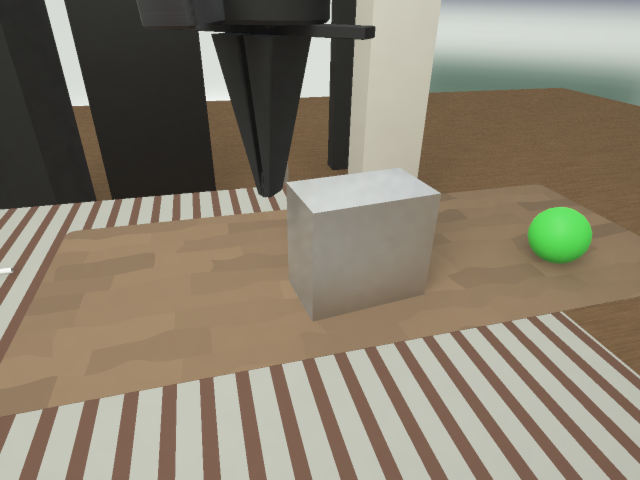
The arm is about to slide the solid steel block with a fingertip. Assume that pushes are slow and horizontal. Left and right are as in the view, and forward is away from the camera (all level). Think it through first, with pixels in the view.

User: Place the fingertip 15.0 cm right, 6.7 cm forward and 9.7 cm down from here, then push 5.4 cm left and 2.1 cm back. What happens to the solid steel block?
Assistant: Center of mass: [358, 240]
Path: [439, 262] to [386, 273]
The line of the push goes through the center of mass.
That leaves almost no lever to turn it.
Answer: It slides along with almost no turn.
